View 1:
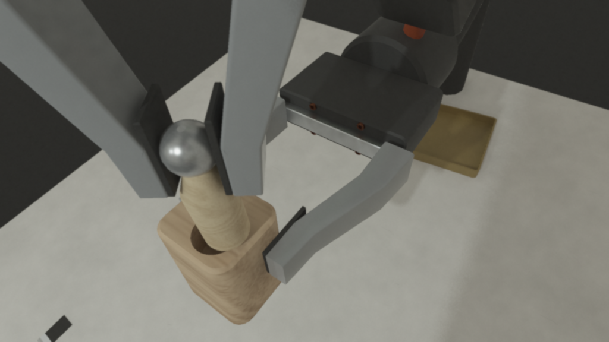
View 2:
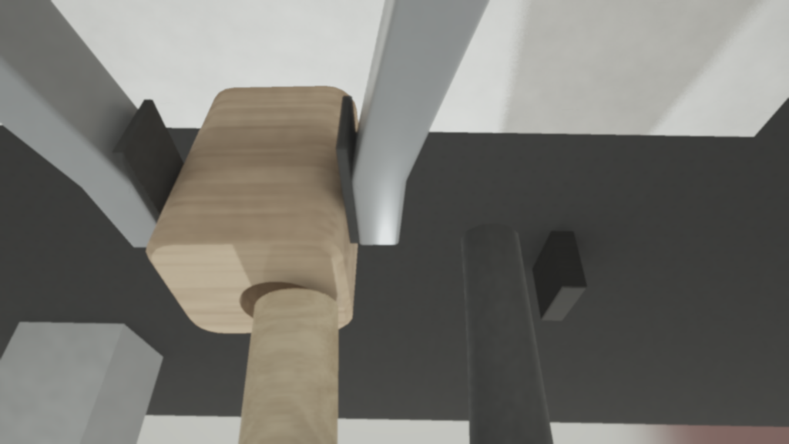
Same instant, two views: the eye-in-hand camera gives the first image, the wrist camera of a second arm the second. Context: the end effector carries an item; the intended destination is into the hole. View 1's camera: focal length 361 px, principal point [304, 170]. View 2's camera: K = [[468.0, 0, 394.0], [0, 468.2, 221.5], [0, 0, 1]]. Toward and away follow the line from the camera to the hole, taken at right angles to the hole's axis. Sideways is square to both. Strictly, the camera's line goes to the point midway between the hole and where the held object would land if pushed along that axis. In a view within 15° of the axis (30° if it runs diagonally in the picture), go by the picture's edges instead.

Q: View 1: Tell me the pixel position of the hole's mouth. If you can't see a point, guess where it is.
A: [215, 232]

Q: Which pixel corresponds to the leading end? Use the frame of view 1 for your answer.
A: [227, 229]

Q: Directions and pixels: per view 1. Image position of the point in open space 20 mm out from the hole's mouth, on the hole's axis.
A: [204, 204]

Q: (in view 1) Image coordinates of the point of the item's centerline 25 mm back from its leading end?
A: [212, 198]

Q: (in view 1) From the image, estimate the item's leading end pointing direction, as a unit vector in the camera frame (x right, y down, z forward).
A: [0.03, 0.58, 0.81]

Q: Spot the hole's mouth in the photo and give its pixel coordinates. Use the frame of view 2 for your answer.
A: [283, 306]

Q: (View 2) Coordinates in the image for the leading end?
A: [297, 307]

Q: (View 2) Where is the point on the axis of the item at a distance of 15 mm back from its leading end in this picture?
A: [293, 369]

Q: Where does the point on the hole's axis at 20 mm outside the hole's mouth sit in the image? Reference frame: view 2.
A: [268, 385]

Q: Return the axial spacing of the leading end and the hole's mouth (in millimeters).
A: 2.2

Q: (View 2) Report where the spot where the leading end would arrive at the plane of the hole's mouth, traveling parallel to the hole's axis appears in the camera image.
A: [298, 299]

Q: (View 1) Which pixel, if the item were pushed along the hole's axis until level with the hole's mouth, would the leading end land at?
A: [228, 232]

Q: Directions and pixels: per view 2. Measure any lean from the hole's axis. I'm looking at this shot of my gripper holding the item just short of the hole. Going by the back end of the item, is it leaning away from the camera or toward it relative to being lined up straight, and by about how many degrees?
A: Away from the camera, 4°

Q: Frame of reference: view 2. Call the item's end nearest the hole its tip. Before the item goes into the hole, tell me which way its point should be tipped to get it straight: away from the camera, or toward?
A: Away

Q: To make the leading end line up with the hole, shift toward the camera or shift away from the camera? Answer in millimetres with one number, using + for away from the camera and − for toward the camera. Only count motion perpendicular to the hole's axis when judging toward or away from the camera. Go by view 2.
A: 4.1

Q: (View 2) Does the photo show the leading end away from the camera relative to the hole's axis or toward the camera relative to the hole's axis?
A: Toward

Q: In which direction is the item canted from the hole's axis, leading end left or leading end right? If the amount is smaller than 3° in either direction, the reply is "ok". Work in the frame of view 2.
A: Left

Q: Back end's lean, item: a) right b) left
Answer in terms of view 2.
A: a

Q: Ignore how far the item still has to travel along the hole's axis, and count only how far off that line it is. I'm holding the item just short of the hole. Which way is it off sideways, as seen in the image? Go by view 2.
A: Right.

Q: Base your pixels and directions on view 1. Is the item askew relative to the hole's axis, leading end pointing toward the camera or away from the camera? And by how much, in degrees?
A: 6° away

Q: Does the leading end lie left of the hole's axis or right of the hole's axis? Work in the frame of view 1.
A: Right

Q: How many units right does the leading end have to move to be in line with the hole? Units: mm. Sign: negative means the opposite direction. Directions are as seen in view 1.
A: -4.8
